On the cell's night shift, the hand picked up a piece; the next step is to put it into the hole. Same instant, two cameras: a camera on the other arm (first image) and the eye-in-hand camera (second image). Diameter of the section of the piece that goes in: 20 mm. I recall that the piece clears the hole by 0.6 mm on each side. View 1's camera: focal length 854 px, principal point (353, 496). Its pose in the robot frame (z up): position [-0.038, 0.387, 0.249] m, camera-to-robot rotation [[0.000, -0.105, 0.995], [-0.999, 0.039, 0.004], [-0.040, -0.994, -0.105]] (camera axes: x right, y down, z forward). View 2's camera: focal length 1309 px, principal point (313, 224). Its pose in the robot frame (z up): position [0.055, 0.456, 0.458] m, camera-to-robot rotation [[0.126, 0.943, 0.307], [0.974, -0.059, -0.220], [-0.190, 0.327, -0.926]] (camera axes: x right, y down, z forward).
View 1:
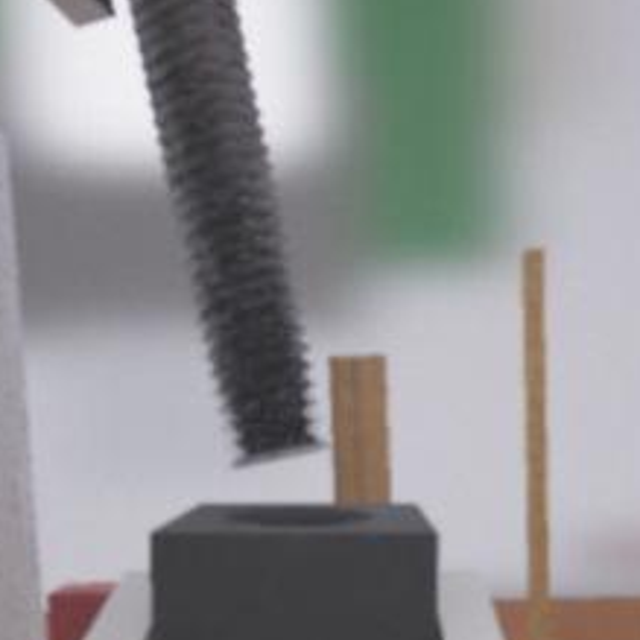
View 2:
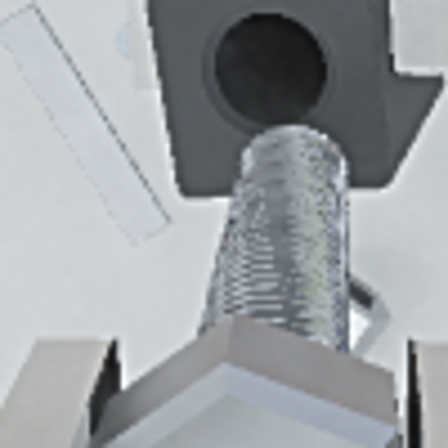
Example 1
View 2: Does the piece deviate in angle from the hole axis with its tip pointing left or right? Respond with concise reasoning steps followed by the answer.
Tip at (292, 176)
50 mm back along its center line: (280, 286)
If it were straight, that would be at (208, 283)
The difference has a component of 69.7 px right
At about 6.77 px/mm, that's 69.7 / 6.77 = 10.3 mm
Its rear end leans asin(10.3 / 50) = 12° that way, so its tip points left
So: Left
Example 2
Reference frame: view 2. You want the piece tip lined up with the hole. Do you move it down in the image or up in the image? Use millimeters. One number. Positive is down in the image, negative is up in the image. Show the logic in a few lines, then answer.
Tip at (292, 176), hole at (267, 72)
Gap along the axis ≈ 8.5 mm
Pushed straight in, it lands at (303, 161)
Its miss has a component of 87.0 px down in the image
Scale that way ≈ 5.29 px/mm
Offset = 87.0 / 5.29 = 16.4 mm
So: -16.4
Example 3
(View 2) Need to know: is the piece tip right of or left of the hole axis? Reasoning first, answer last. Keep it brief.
Tip at (292, 176), hole at (267, 72)
Gap along the axis ≈ 8.5 mm
Pushed straight in, it lands at (303, 161)
Its miss has a component of 35.9 px right
Scale that way ≈ 5.32 px/mm
Offset = 35.9 / 5.32 = 6.7 mm
So: Right
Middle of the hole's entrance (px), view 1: (299, 516)
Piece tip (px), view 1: (280, 459)
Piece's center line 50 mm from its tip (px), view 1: (222, 186)
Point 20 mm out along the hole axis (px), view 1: (298, 393)
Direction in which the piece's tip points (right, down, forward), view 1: [0.20, 0.98, 0.06]
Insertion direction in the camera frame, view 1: [0.00, 1.00, 0.09]
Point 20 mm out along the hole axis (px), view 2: (236, 100)
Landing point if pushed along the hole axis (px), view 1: (280, 505)
